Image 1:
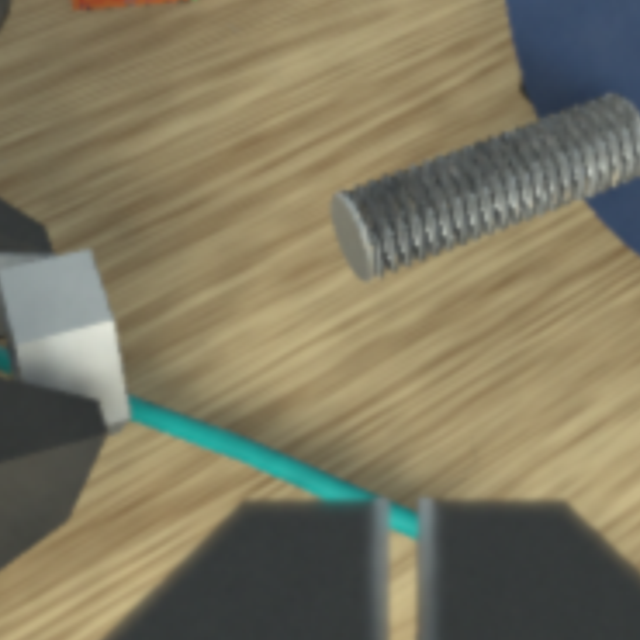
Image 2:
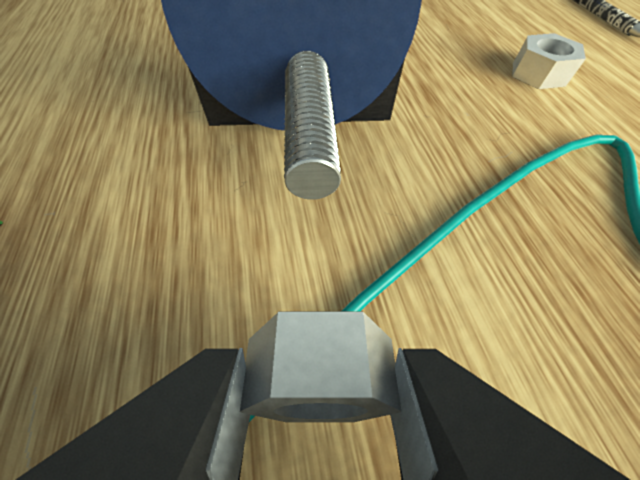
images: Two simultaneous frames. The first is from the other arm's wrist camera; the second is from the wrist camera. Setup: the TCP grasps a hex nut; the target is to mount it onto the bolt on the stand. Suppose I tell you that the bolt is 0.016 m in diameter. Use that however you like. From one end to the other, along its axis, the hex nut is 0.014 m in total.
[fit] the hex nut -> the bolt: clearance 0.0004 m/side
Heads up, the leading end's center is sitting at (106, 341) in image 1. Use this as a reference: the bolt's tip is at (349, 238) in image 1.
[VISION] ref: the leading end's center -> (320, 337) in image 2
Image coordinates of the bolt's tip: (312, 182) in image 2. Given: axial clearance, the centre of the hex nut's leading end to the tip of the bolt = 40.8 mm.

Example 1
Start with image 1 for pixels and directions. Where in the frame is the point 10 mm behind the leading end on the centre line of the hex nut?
(39, 359)
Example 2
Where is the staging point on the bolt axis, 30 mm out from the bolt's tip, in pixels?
(172, 304)
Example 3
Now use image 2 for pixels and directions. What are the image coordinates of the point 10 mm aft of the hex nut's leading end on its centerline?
(320, 390)
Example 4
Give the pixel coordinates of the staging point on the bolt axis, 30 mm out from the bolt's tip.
(318, 283)
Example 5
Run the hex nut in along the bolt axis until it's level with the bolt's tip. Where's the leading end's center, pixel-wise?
(312, 189)
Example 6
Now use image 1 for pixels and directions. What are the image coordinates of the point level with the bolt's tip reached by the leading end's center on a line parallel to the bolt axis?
(349, 250)
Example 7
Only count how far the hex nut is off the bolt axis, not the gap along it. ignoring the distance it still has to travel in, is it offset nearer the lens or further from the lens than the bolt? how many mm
further from the lens, 2.4 mm
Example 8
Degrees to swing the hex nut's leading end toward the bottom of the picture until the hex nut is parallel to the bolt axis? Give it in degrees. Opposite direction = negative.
-6
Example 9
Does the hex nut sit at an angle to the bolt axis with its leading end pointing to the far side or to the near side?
Far side
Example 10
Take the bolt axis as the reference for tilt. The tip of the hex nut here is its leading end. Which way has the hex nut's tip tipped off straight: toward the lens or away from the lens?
Away from the lens, by 3°.
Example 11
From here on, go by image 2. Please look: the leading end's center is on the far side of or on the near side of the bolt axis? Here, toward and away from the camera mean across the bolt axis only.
Far side
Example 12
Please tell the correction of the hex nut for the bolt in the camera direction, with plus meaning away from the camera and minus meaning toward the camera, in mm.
-3.0 mm
